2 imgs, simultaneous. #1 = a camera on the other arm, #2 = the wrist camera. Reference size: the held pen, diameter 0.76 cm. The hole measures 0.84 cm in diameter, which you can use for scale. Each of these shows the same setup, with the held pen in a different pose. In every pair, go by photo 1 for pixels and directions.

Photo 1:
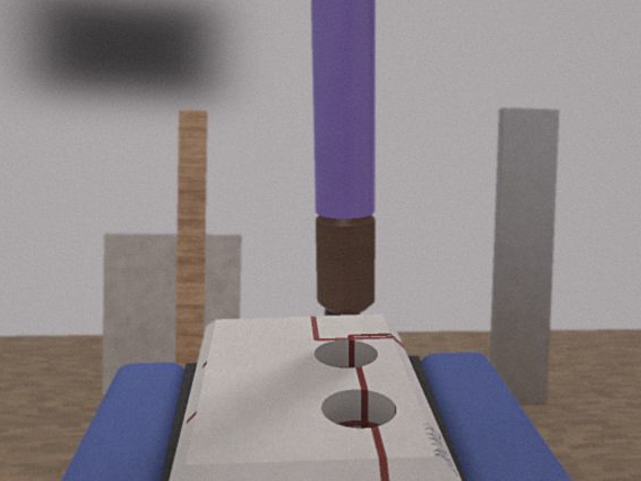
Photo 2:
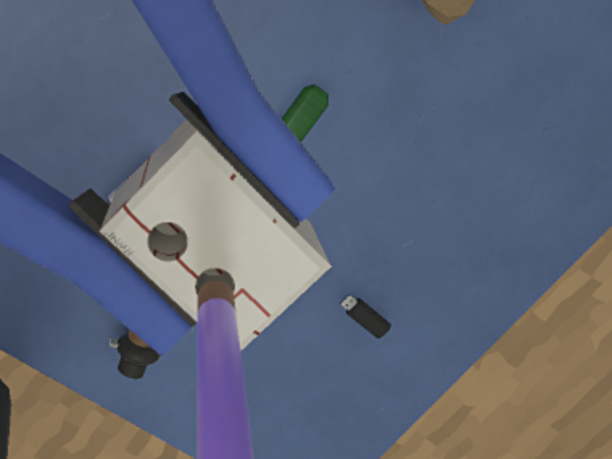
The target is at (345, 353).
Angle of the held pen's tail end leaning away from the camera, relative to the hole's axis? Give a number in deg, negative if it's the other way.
0

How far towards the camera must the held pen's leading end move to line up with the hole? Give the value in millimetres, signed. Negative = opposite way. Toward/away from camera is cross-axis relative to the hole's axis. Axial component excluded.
0.1

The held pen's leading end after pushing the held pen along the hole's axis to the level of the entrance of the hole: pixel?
(346, 353)

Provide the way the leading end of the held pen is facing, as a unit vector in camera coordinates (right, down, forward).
[0.03, 0.97, 0.24]

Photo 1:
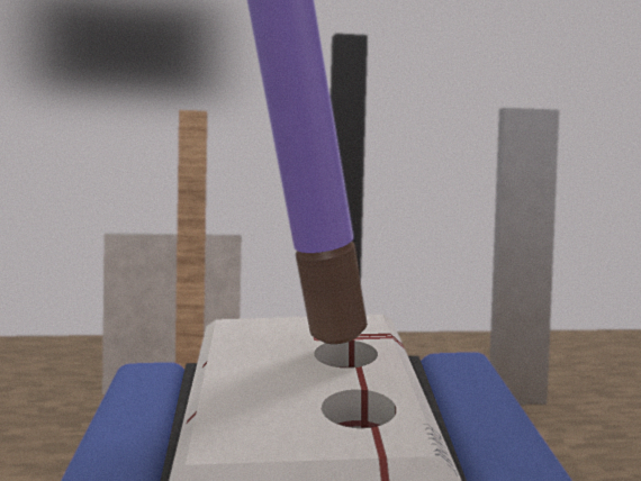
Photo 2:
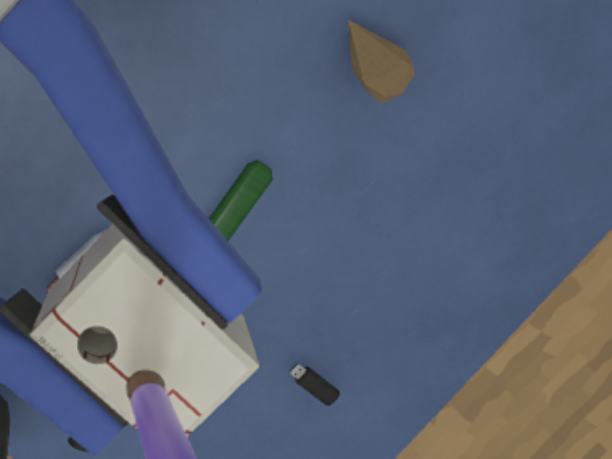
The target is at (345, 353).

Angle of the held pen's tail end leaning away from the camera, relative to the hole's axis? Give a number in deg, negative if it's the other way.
-2

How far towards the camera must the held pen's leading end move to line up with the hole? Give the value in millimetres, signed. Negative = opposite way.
-1.1

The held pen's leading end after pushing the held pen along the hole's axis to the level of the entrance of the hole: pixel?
(339, 356)

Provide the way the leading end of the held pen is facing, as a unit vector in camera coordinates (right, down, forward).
[0.18, 0.95, 0.26]

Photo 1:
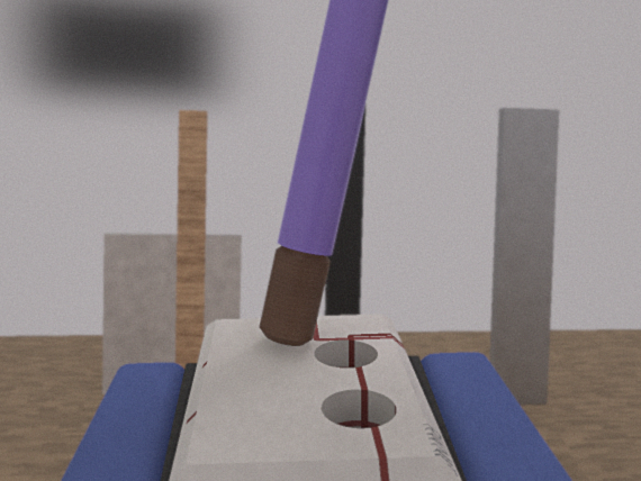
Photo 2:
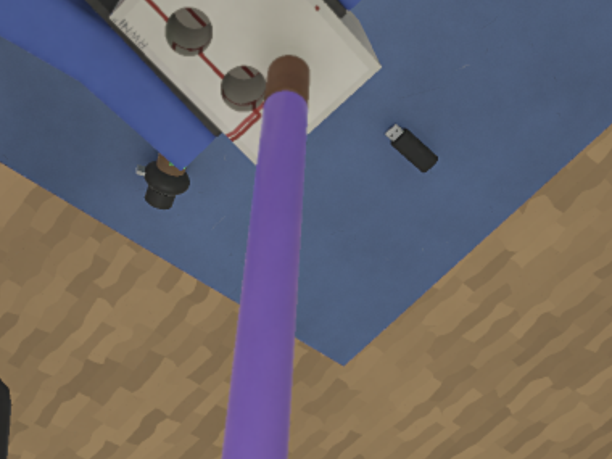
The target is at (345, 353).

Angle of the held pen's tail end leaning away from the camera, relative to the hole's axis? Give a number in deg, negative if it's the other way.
9

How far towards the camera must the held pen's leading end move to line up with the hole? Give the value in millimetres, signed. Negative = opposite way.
2.7

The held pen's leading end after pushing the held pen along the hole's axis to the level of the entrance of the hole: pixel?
(284, 345)

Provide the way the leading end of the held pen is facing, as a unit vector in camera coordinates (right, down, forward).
[-0.21, 0.97, 0.09]

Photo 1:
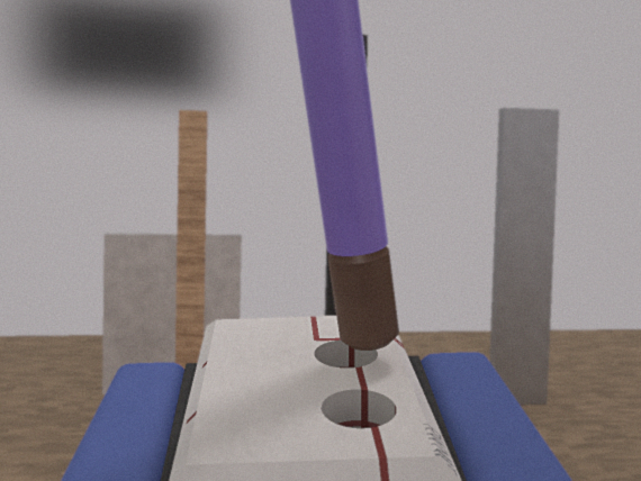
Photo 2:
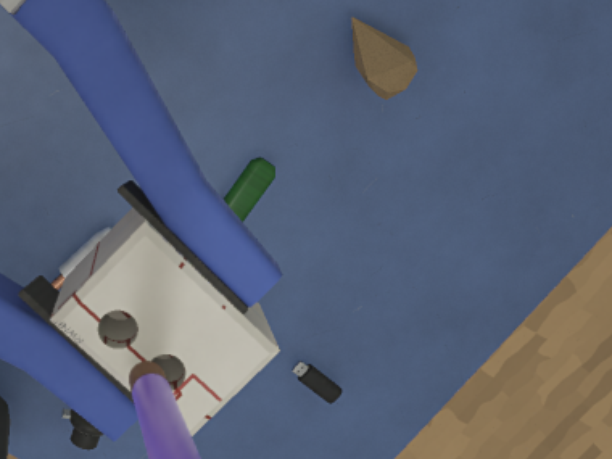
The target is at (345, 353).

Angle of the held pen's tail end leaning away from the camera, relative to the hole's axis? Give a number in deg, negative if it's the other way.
-2

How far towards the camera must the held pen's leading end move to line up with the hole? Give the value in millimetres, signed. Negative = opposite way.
-2.7

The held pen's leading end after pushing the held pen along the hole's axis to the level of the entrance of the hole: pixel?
(370, 363)

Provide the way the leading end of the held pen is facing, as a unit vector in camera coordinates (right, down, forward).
[0.16, 0.96, 0.25]
